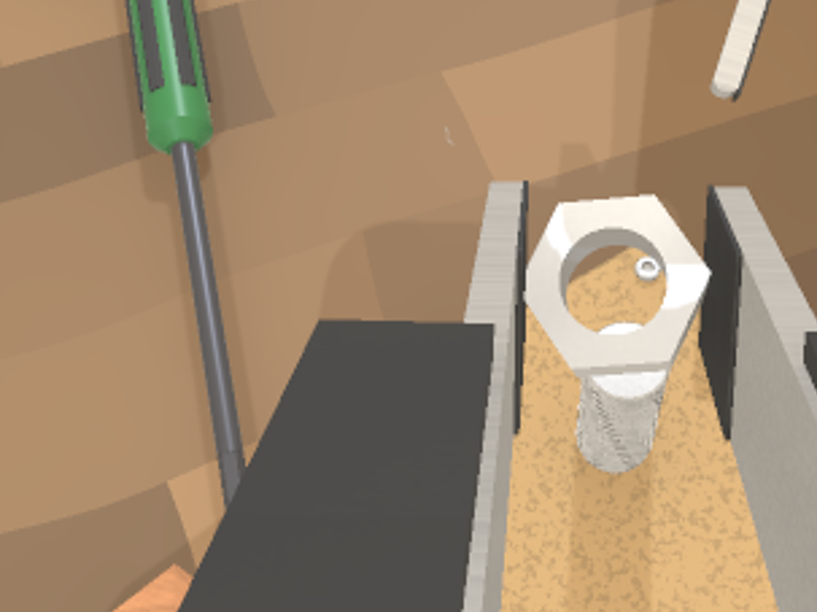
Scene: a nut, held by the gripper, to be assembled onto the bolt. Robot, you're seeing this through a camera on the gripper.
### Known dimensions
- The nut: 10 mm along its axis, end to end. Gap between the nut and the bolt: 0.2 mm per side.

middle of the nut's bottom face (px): (617, 295)
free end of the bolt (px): (627, 359)
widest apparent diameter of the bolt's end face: 86 px
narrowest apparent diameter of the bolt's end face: 78 px
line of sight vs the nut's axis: 10°
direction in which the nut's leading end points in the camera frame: [0.11, 0.24, 0.96]
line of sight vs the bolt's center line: 24°
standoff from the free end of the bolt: 19.6 mm
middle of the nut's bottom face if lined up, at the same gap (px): (637, 294)
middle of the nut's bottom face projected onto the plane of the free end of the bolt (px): (608, 359)
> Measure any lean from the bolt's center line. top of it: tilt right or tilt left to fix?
right
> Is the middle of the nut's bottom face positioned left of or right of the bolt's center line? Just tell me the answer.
left
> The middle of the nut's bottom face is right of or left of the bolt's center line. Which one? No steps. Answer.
left
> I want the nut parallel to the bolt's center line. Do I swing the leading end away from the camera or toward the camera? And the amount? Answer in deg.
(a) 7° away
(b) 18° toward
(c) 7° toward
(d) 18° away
b
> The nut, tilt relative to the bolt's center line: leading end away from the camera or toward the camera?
away
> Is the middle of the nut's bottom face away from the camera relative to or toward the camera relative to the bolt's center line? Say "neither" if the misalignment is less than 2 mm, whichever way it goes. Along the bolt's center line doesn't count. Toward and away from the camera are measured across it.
neither
